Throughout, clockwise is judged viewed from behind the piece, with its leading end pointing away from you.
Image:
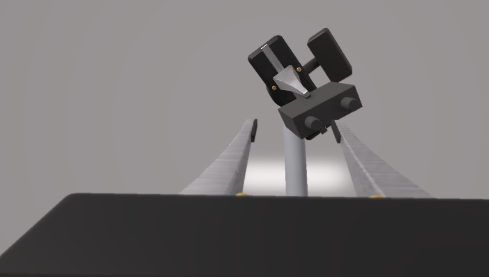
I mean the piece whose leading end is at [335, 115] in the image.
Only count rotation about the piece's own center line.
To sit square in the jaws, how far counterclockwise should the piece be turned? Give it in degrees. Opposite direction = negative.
-11
